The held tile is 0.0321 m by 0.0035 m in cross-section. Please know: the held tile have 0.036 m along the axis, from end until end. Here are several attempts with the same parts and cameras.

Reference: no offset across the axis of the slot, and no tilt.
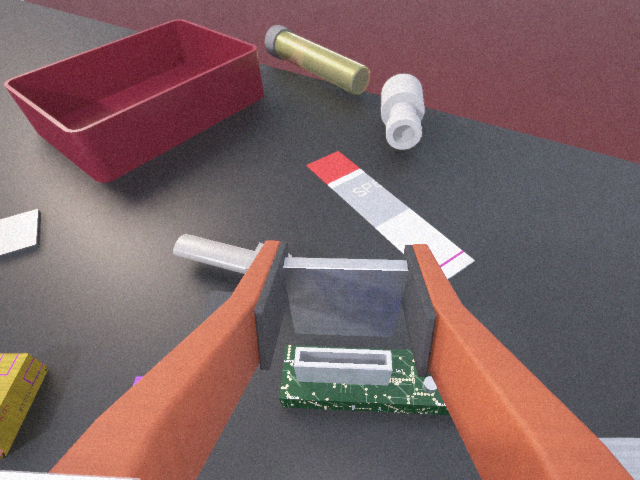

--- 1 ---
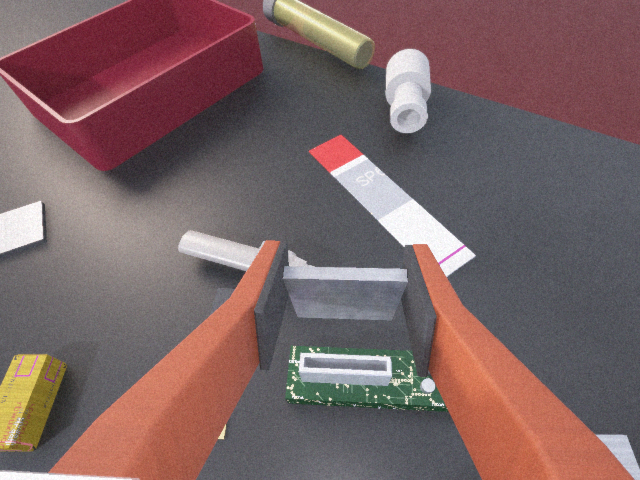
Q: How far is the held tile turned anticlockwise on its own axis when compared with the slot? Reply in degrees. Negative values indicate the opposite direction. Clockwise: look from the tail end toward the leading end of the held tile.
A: 0
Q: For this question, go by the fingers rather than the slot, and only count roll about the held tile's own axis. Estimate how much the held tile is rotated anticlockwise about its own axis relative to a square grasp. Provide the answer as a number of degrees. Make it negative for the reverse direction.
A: 0
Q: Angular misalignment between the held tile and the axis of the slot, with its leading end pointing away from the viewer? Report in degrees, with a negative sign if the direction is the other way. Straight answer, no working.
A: 7

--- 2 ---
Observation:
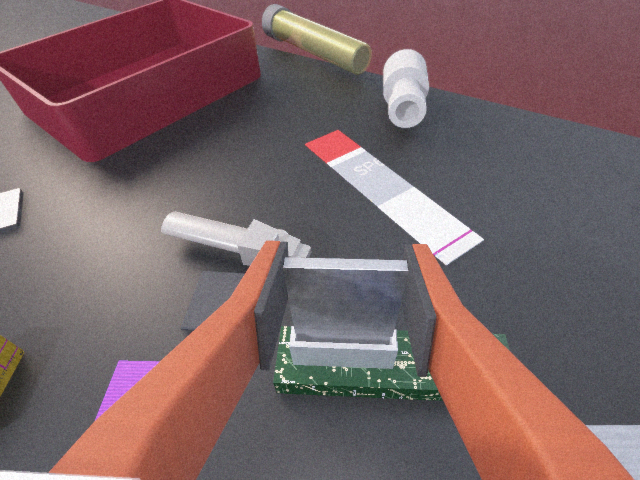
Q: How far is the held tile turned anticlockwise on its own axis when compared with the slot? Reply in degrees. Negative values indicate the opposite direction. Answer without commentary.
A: 0
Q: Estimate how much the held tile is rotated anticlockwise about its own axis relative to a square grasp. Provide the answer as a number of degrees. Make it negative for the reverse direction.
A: 0
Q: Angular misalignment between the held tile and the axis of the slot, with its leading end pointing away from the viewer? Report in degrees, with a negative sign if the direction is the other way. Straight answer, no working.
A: 0

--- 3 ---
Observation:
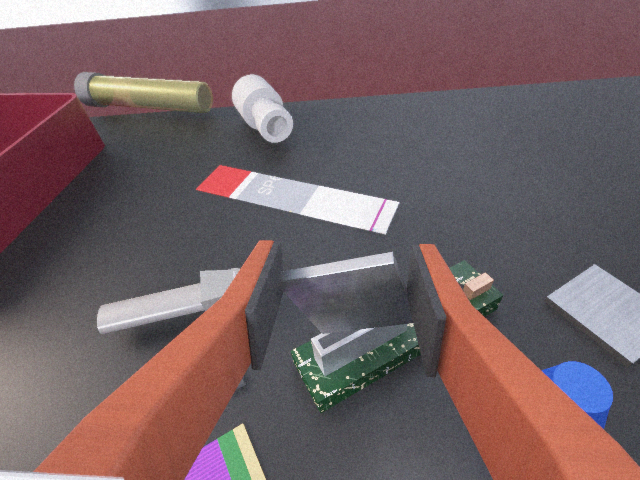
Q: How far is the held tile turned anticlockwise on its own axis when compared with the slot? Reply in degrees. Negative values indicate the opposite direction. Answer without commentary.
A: -32
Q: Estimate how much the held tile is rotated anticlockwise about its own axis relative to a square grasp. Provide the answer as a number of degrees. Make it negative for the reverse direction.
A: 1
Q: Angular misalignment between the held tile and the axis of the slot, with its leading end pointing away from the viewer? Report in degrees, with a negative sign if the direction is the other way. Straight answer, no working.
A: 8

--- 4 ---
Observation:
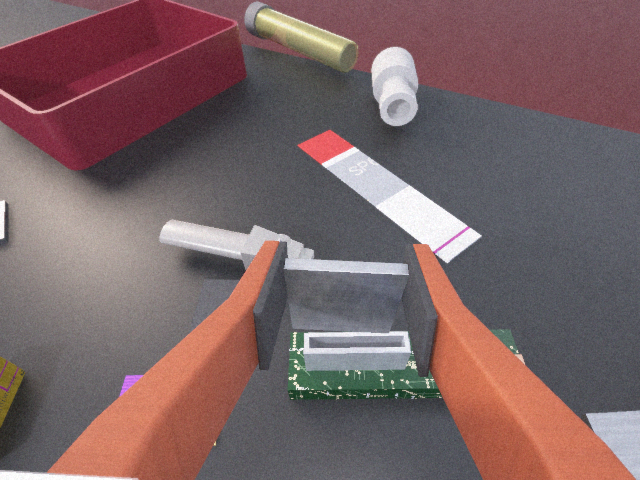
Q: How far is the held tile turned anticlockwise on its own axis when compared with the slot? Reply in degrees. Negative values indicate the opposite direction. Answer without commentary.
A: -3
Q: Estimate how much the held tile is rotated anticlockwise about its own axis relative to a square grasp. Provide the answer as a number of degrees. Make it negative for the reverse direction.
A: 0
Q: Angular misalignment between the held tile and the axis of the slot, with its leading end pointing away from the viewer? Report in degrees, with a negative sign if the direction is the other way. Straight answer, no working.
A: 3
